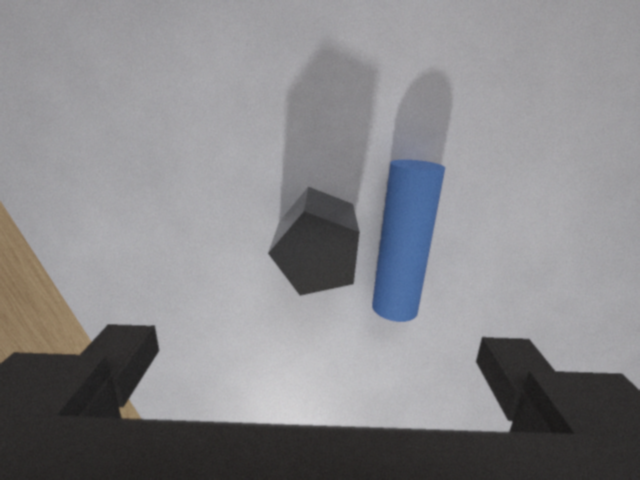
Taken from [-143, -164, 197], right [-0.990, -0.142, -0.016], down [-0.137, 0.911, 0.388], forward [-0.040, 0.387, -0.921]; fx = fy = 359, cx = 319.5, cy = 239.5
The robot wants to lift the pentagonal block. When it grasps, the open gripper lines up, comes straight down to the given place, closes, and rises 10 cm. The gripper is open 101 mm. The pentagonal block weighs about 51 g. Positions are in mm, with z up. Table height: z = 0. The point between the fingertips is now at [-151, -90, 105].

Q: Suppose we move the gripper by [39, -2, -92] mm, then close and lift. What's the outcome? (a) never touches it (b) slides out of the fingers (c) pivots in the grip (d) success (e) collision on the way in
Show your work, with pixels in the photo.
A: Open fingertips: [158, 218] and [343, 225]
Their height above the table: 13 mm
Way in: a finger hits the pentagonal block at [348, 257].
Answer: e
